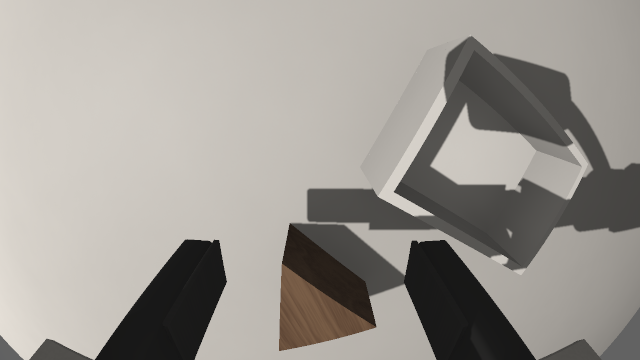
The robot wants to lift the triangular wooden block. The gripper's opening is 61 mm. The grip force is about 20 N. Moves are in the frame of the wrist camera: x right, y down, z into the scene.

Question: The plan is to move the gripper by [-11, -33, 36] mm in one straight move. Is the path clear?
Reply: No.
